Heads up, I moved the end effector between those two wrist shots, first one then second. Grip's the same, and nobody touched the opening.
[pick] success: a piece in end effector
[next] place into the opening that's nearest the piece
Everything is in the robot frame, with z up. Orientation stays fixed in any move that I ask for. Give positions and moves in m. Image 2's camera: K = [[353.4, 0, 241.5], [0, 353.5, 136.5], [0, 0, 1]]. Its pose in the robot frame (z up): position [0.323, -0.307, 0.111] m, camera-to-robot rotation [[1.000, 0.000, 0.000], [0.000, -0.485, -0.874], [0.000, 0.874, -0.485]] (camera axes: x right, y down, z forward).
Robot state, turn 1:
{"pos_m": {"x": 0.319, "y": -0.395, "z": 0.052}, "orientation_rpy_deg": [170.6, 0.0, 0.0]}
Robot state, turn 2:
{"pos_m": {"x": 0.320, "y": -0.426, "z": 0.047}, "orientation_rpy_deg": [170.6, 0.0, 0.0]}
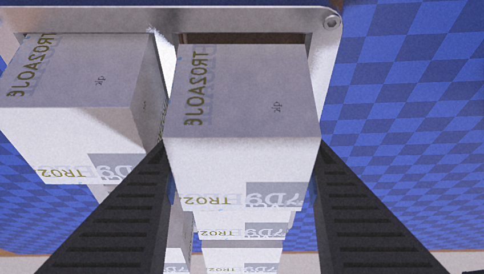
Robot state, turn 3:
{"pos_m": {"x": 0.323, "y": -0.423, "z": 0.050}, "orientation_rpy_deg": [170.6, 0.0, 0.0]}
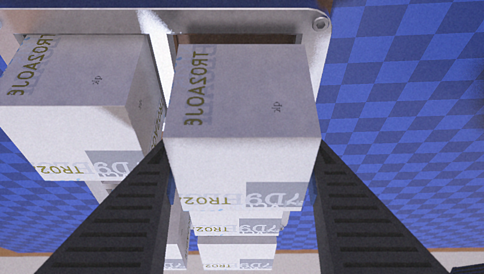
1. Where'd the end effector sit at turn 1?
{"x": 0.319, "y": -0.395, "z": 0.052}
